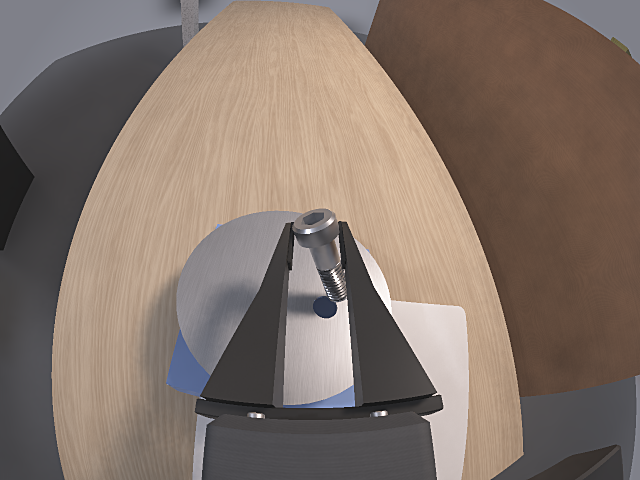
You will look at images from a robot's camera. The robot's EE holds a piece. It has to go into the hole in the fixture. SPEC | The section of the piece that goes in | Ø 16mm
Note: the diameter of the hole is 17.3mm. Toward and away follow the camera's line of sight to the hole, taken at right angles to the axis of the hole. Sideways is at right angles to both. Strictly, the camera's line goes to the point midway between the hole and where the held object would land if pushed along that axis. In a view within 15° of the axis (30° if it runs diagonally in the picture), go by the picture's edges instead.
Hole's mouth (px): [325, 307]
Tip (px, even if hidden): [339, 294]
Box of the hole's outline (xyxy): [312, 296, 337, 318]
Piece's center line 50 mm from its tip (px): [317, 232]
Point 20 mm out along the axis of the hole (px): [332, 293]
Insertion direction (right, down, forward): [-0.20, 0.63, 0.75]
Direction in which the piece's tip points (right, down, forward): [0.28, 0.81, 0.52]
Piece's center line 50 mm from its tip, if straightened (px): [364, 249]
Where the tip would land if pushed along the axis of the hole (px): [335, 300]
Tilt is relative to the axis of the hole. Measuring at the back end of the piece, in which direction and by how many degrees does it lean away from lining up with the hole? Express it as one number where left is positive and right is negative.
+32°
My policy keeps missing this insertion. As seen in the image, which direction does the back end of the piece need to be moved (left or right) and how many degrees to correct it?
Right, 32 degrees
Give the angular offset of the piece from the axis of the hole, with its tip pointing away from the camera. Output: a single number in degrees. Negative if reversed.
-3
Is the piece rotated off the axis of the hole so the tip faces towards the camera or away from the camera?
Towards
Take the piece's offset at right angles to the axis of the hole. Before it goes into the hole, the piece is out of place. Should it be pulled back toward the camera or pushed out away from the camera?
Pulled back
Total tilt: 33°
